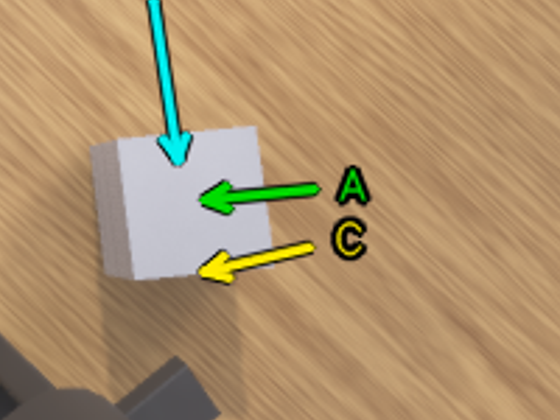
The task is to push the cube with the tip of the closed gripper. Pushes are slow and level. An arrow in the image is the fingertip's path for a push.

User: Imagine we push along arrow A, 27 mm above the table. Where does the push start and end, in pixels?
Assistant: From (314, 189) to (205, 200)

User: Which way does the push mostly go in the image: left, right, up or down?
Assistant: left

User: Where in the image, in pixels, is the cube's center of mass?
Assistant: (177, 203)

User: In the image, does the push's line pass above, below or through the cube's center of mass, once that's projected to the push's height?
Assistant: Through it

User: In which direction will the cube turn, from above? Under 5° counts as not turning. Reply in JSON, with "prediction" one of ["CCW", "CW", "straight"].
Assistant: {"prediction": "straight"}
